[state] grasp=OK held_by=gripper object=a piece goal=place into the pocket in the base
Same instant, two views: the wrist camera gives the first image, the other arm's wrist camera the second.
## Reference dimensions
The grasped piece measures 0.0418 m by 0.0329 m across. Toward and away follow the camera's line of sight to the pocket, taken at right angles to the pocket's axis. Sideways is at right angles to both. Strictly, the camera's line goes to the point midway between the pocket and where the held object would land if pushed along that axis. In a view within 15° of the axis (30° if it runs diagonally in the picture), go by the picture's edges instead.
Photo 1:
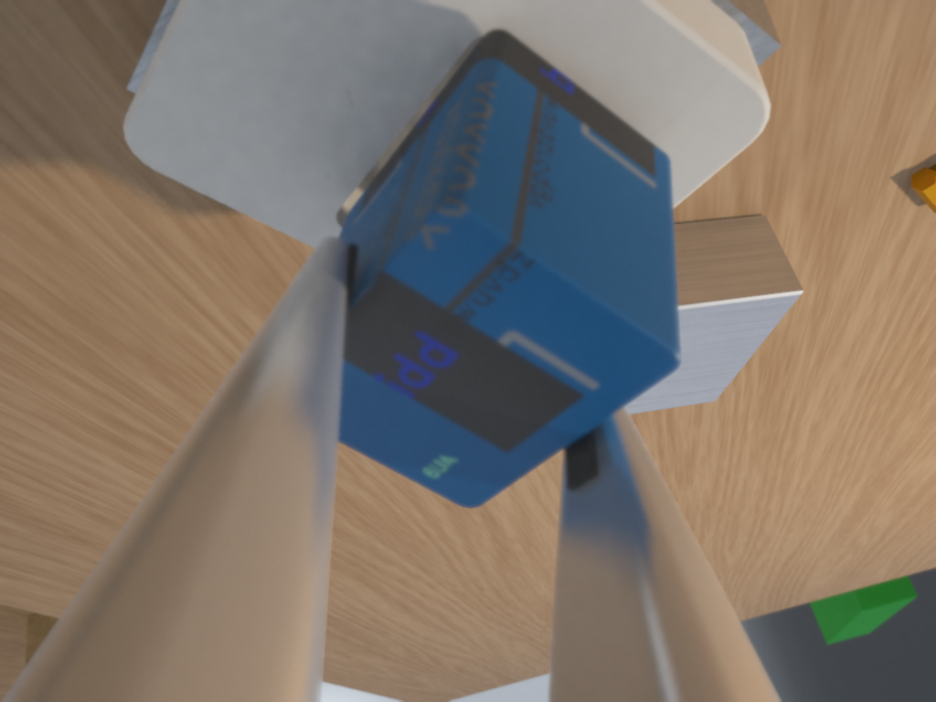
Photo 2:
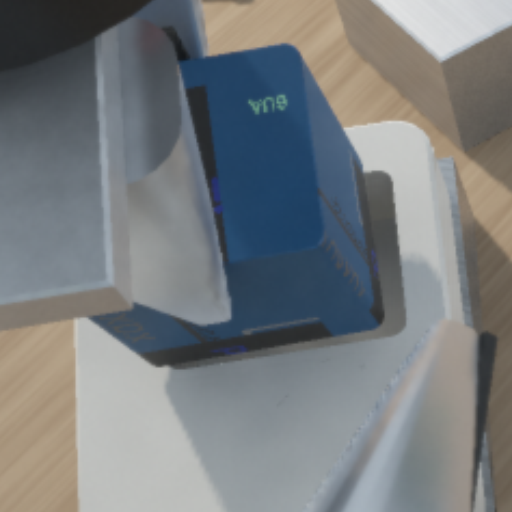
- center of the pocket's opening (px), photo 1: (487, 187)
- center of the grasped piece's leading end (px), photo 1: (500, 192)
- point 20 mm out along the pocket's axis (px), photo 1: (488, 277)
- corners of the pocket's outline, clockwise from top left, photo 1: (482, 27), (661, 150), (491, 304), (329, 221)
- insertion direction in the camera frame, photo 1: [0.01, -0.77, 0.64]
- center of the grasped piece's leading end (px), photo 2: (255, 259)
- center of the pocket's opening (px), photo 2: (280, 267)
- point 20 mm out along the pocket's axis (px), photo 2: (244, 209)
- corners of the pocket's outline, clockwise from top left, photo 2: (158, 204), (391, 168), (408, 334), (165, 372)
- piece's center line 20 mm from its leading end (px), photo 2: (217, 216)
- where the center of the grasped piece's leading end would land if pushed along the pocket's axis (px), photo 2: (262, 271)
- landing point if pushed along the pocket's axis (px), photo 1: (499, 174)
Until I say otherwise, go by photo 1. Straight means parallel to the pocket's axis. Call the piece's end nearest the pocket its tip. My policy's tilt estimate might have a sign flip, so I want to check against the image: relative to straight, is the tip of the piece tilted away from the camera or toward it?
The tip is tilted away from the camera.
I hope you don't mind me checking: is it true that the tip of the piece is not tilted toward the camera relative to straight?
Yes
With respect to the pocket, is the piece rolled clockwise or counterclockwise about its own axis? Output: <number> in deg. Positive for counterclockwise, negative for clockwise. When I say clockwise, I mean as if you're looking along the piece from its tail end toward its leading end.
1
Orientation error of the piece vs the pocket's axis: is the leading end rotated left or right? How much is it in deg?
right, 7°
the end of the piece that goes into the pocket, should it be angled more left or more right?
left
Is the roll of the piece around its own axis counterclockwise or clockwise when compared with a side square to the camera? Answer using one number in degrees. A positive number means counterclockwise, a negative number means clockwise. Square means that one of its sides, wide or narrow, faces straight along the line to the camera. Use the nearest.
-27
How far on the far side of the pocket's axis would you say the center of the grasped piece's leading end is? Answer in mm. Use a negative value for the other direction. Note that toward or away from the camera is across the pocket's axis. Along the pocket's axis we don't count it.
-2.6
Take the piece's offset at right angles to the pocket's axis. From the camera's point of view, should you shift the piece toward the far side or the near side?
The far side
